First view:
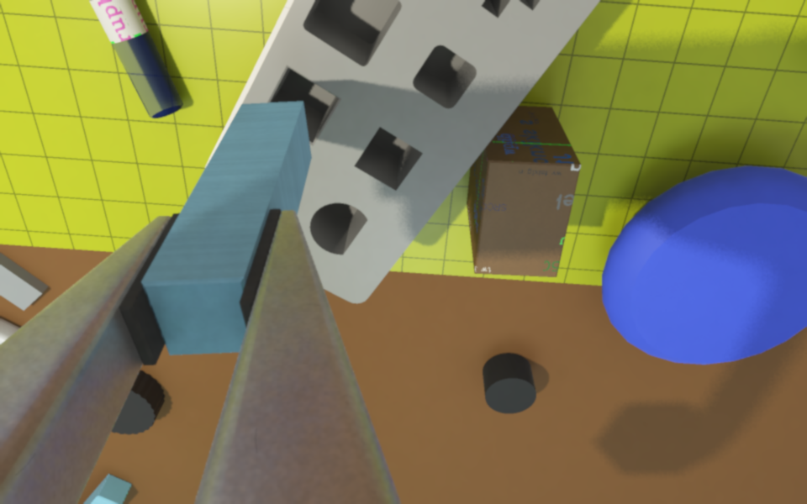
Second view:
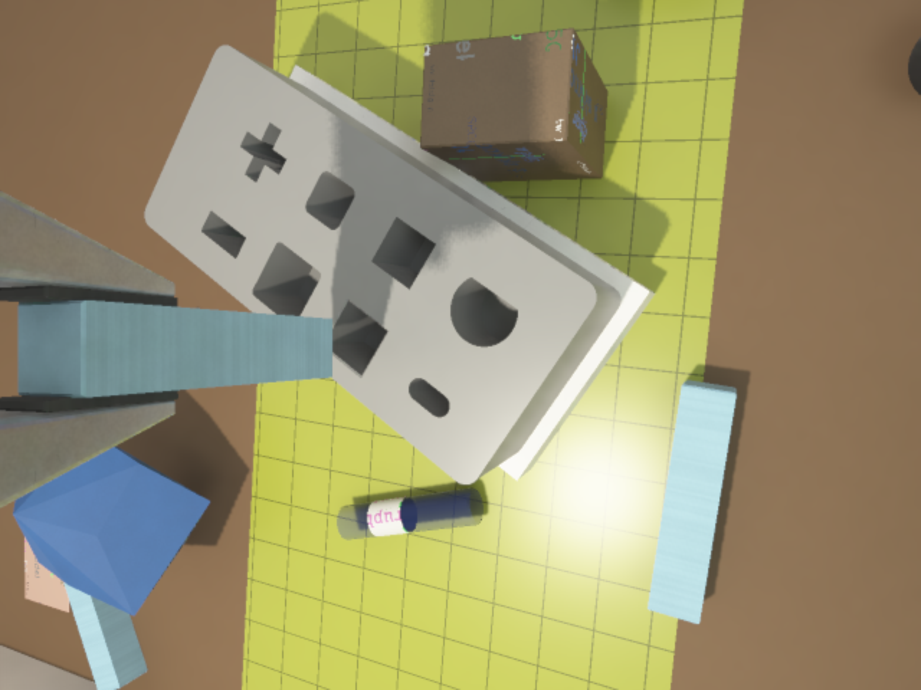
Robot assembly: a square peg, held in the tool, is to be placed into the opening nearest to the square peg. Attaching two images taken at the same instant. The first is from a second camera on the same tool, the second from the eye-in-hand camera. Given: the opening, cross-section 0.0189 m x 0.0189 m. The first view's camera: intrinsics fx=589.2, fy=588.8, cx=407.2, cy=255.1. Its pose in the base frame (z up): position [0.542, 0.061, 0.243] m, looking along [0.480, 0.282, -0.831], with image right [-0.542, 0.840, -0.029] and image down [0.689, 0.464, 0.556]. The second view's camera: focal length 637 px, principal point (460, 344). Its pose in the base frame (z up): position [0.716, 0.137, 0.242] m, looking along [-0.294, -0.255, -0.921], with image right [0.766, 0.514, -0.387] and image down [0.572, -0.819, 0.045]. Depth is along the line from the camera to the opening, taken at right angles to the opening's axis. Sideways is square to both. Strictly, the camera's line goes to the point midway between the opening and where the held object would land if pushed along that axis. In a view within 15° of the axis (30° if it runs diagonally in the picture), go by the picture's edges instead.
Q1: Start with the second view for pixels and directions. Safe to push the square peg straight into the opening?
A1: No. Tilt the square peg's rear end 3° toward the bottom of the picture and 2° further from the camera, pivoting on its tip. Turn it 35° clockwise, as seen from its rear end. Shift the square peg 0.22 cm toward the top of the picture and 0.15 cm nearer to the camera. Then slide it straight in.
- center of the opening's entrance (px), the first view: (300, 107)
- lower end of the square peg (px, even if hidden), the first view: (277, 130)
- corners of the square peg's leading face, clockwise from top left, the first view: (244, 105), (301, 102), (309, 155), (255, 157)
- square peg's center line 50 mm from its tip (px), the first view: (243, 219)
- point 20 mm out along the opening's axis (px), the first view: (288, 129)
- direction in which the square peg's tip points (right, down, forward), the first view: [-0.02, -0.58, 0.81]
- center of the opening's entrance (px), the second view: (354, 338)
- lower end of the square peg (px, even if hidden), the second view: (308, 348)
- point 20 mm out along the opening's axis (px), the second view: (320, 340)
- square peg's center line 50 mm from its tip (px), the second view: (187, 348)
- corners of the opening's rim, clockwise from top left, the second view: (347, 300), (387, 331), (360, 376), (322, 344)
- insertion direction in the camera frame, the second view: [0.39, -0.04, 0.92]
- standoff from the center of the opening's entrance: 2.41 cm
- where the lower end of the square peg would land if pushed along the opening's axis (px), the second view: (350, 344)
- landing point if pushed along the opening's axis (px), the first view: (293, 103)

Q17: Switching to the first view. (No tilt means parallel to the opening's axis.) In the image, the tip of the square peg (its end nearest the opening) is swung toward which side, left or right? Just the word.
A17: left

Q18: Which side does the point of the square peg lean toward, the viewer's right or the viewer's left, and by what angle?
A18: The viewer's left, 3°
